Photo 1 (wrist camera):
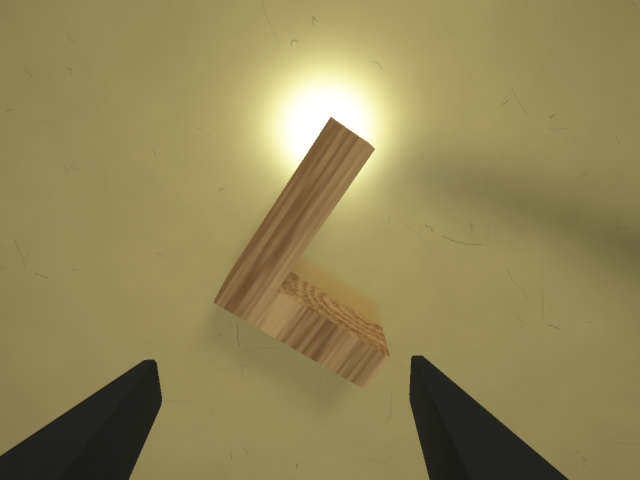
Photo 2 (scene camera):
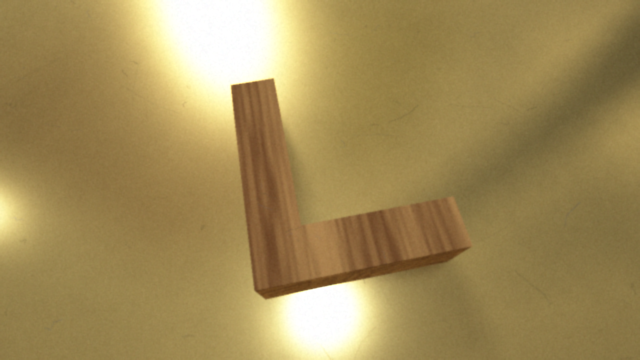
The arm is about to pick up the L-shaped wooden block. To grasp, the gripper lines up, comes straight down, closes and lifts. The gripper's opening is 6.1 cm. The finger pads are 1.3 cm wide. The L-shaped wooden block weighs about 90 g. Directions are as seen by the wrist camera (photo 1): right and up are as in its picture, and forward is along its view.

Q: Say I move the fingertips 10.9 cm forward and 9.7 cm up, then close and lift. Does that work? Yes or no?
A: No
